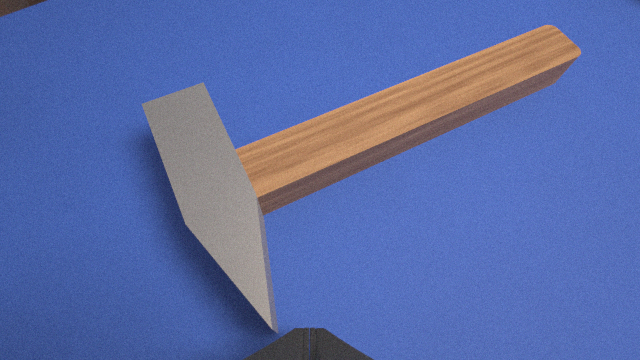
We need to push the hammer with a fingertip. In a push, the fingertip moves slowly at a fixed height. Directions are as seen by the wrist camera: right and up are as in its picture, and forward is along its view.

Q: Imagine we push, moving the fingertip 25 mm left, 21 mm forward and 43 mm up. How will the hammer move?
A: It slides, and turns clockwise by about 10° (seen from above).

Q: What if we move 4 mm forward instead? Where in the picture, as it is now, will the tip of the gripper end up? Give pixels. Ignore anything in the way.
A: (310, 331)
